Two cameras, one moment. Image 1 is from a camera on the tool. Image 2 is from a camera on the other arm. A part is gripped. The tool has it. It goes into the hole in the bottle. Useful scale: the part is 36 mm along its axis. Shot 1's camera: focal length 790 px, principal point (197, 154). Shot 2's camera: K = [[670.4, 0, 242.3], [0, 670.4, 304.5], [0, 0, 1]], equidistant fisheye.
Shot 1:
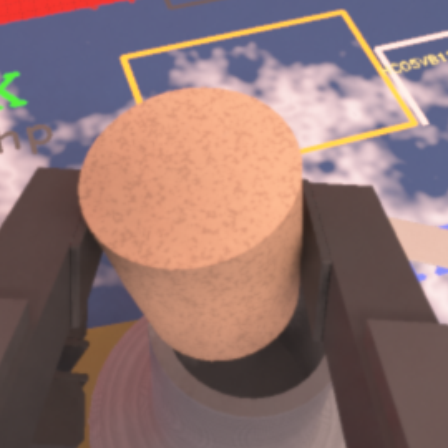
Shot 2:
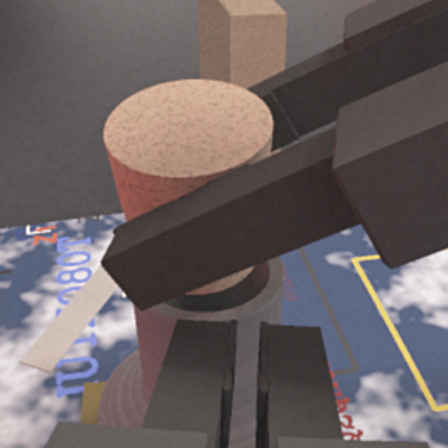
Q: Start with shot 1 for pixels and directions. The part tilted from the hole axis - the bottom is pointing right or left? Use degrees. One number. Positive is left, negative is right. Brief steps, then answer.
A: Bottom at (220, 287)
30 mm back along its center line: (195, 193)
If it were straight, that would be at (229, 193)
The difference has a component of 34.5 px left
At about 6.39 px/mm, that's 34.5 / 6.39 = 5.4 mm
Its upper end leans asin(5.4 / 30) = 10° that way, so its bottom points right
=> -10
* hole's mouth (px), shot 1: (248, 318)
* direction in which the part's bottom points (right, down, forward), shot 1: [0.16, 0.62, 0.77]
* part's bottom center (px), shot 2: (198, 248)
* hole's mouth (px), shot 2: (206, 270)
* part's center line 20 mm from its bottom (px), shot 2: (192, 184)
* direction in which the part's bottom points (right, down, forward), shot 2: [0.01, 0.63, 0.77]
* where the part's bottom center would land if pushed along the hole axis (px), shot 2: (200, 284)
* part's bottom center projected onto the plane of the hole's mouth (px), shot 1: (217, 314)
